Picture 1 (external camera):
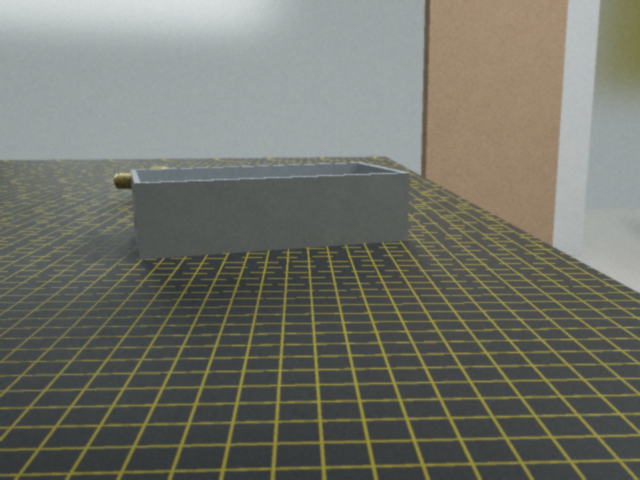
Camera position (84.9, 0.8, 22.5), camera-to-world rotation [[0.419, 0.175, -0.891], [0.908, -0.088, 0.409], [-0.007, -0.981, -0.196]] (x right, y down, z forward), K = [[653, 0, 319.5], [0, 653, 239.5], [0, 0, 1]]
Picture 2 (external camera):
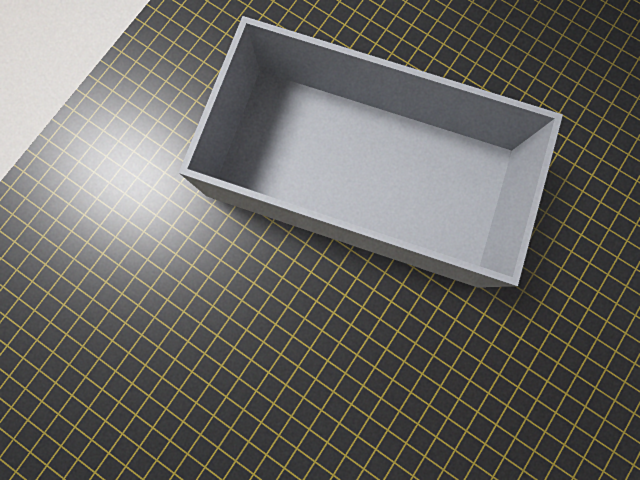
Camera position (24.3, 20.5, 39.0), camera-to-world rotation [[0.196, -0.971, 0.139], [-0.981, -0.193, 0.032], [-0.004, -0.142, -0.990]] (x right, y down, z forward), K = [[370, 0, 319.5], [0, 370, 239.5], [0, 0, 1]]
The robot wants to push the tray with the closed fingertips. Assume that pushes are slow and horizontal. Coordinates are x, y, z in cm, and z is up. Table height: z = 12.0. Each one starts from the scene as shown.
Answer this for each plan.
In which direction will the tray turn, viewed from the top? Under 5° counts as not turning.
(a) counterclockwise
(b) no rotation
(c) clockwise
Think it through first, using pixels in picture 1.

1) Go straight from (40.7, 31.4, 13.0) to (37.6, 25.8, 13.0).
Center of mass: (265, 213)
Path: (433, 225) to (355, 225)
Looking along the push, its line passes 0.1 cm left of the center of mass.
That leaves almost no lever to turn it.
Answer: b

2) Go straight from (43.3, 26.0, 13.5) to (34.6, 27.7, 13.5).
Center of mass: (265, 213)
Path: (393, 231) to (359, 213)
Looking along the push, its line passes 8.5 cm right of the center of mass.
Pushing on the right turns it counterclockwise.
Answer: a

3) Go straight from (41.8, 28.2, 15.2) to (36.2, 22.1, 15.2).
Center of mass: (265, 213)
Path: (408, 203) to (308, 199)
Looking along the push, its line passes 0.2 cm right of the center of mass.
The fingertip meets that side 55° from head-on, so it slides along it, and the force ends up right of the center of mass.
That turns it counterclockwise.
Answer: a

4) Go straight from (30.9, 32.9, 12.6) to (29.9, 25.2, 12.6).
Center of mass: (265, 213)
Path: (388, 213) to (311, 217)
Looking along the push, its line passes 4.7 cm right of the center of mass.
Pushing on the right turns it counterclockwise.
Answer: a

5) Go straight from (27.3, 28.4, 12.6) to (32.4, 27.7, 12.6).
Center of mass: (265, 213)
Path: (330, 211) to (347, 219)
Looking along the push, its line passes 8.3 cm left of the center of mass.
Pushing on the left turns it clockwise.
Answer: c
